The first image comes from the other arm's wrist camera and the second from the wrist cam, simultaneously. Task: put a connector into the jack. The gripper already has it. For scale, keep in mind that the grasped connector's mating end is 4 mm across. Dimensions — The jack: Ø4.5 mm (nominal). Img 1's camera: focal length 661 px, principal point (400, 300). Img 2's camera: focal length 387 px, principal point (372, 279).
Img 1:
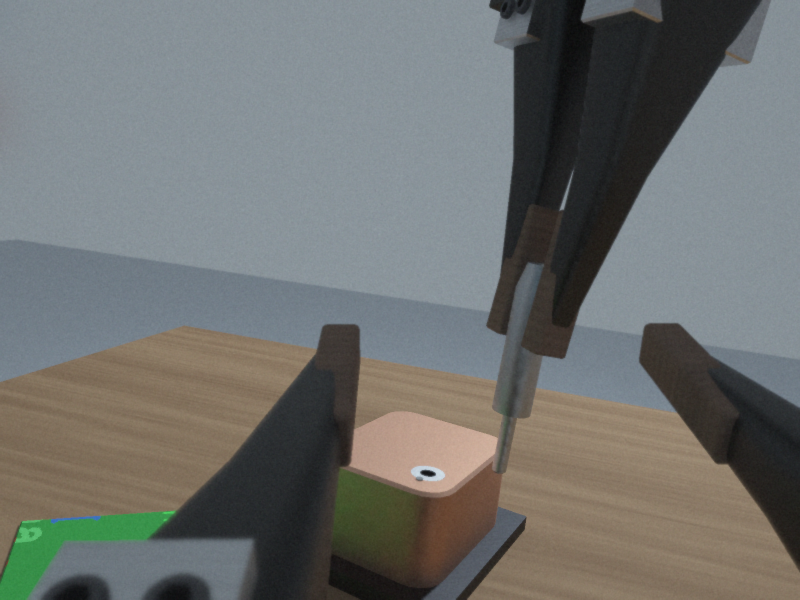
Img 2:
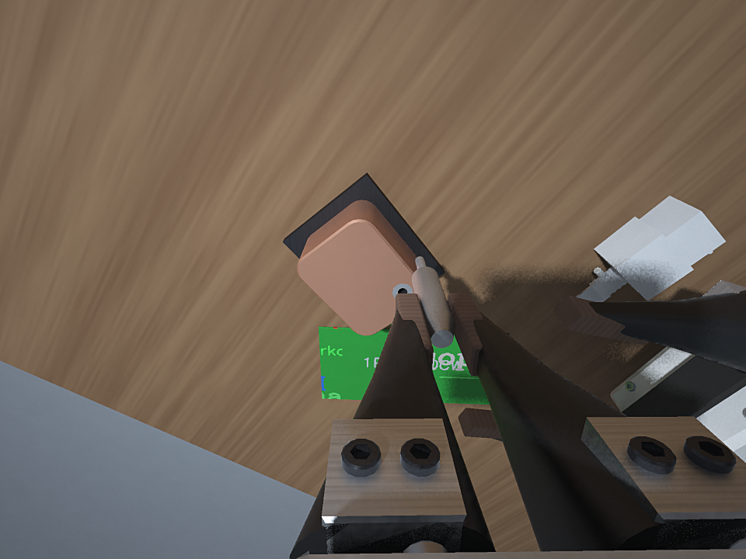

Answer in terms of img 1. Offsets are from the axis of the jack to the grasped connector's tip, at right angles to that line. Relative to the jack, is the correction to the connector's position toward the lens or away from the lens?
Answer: Toward the lens
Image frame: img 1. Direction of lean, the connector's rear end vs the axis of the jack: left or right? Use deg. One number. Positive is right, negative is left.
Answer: 3
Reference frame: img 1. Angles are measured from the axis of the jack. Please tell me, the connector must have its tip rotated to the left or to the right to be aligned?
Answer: To the right.
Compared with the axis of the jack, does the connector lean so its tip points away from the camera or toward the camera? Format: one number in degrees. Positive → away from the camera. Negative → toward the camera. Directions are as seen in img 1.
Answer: 0
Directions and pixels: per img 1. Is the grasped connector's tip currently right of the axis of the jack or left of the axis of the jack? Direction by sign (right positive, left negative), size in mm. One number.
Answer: 19
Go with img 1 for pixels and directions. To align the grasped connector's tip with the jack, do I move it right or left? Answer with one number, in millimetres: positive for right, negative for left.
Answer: -19
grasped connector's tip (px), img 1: (498, 471)
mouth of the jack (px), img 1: (427, 473)
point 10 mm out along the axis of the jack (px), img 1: (432, 439)
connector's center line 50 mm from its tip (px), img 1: (534, 296)
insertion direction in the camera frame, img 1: [-0.11, 0.98, 0.17]
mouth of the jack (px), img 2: (402, 292)
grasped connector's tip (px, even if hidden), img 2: (419, 259)
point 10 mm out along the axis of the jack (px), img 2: (403, 303)
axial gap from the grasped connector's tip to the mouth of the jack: 2 mm
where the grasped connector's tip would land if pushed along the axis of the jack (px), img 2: (419, 257)
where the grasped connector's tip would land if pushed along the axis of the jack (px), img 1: (497, 479)
